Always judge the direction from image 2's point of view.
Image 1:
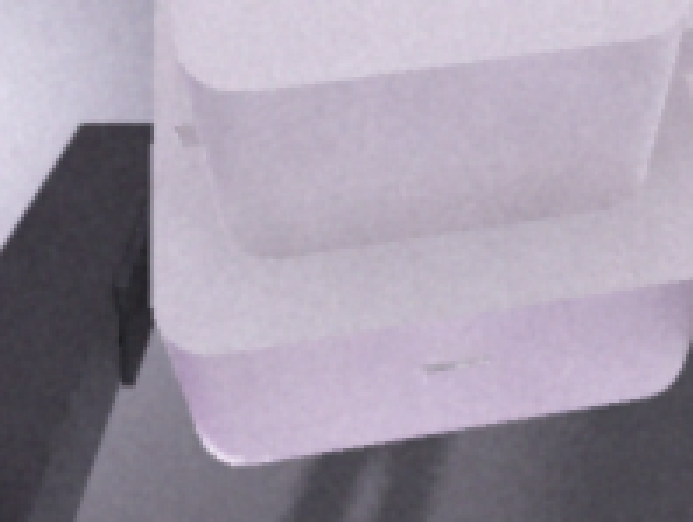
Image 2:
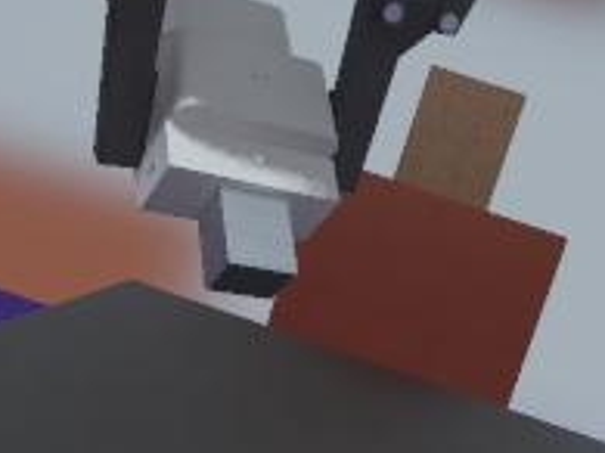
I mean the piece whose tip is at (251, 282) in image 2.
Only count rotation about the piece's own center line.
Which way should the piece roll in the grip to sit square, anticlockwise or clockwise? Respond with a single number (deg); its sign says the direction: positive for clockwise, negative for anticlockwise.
-9
